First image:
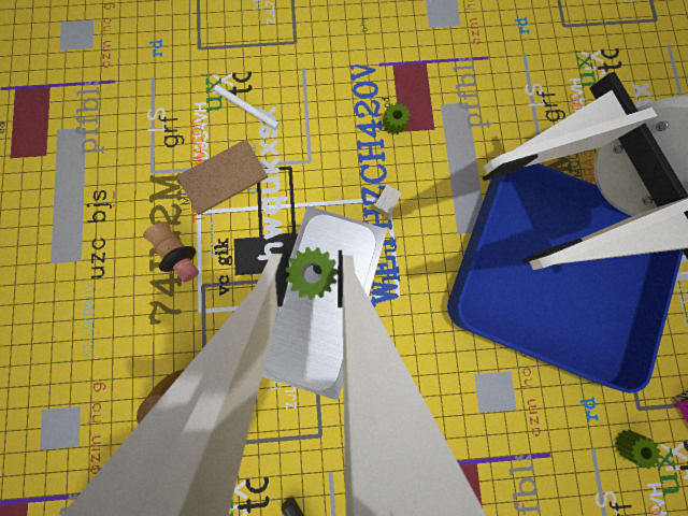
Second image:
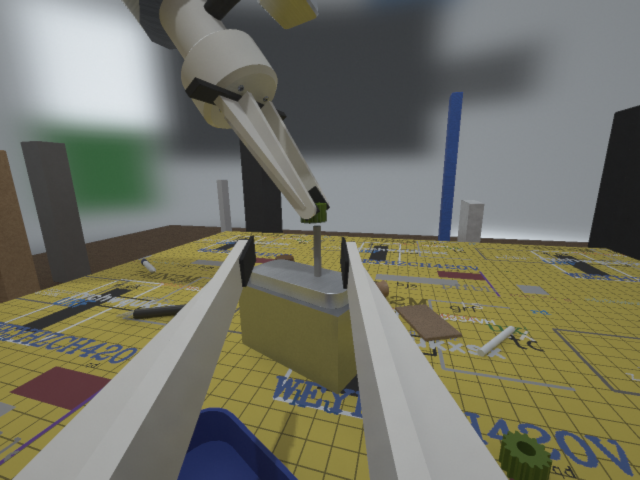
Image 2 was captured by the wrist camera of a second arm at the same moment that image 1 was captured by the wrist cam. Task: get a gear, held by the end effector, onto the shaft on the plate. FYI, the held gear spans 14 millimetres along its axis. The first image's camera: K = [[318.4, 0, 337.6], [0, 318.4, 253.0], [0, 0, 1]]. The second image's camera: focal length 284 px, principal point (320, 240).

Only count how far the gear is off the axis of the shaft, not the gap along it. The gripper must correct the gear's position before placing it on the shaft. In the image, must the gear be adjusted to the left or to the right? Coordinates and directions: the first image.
To the right

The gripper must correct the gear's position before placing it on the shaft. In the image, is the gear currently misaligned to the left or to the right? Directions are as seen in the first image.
To the left

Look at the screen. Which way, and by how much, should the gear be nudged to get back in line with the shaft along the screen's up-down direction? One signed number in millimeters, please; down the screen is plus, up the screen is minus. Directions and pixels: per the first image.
-3.6 mm

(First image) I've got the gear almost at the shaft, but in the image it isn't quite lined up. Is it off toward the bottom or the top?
bottom

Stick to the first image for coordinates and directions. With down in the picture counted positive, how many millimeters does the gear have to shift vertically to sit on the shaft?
-3.6 mm
